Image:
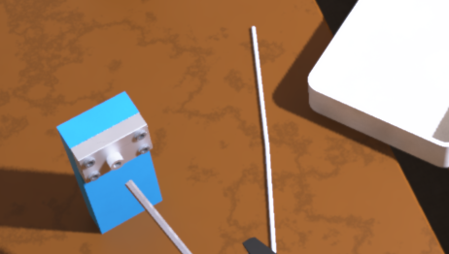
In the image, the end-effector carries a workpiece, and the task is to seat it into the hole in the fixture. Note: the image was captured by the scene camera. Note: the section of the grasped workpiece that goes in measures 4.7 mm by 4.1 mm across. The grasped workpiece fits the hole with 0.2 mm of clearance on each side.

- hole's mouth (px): [117, 164]
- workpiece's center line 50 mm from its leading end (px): [184, 251]
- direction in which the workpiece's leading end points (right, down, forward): [-0.64, -0.77, 0.05]
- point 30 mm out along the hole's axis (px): [142, 203]
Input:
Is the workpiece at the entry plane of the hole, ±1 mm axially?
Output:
no
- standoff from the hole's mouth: 15.8 mm
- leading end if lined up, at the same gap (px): [130, 184]
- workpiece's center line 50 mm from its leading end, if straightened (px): [171, 249]
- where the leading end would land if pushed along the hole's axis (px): [114, 161]
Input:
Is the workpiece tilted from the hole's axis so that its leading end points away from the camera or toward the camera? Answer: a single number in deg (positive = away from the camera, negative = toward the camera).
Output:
-26.0
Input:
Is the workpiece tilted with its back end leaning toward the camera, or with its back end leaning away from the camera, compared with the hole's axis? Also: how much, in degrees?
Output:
away, 26.0 degrees
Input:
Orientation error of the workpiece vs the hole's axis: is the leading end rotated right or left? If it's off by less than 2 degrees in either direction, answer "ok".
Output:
left
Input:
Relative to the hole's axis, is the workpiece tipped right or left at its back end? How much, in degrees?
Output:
right, 6.2 degrees
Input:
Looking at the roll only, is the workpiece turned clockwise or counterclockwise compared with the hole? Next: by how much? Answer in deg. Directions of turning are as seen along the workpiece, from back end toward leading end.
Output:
Hard to tell from this view: somewhere between 3.0 degrees counterclockwise and 57.0 degrees counterclockwise. I'd look again from closer, or from another side.
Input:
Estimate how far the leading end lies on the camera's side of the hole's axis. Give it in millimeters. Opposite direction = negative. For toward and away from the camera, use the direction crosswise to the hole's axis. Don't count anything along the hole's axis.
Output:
4.2
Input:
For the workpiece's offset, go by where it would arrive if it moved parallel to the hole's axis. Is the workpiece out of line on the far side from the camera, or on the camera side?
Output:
On the camera side, 4.2 mm.
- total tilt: 26.7 degrees
